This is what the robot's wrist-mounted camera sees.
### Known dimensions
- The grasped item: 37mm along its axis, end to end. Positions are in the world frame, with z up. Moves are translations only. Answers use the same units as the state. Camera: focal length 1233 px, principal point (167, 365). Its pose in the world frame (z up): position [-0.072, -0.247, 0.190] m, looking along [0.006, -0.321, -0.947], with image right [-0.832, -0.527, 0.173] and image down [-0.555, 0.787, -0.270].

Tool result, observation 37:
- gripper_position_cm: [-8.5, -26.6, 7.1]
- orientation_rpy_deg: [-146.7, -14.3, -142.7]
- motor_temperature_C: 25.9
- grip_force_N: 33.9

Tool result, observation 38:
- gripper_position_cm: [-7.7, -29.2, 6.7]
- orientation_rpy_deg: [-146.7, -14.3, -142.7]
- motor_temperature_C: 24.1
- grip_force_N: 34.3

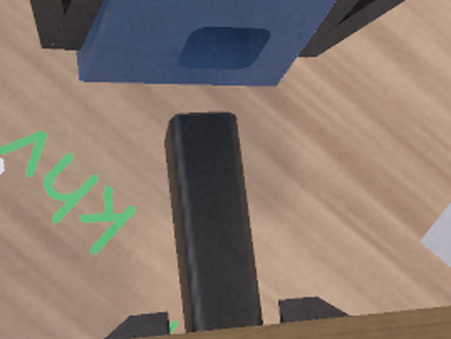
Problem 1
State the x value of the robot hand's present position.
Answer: -7.7 cm
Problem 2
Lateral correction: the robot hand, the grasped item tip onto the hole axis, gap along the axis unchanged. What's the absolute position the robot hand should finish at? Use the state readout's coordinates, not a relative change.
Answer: [-7.7, -29.2, 7.8]
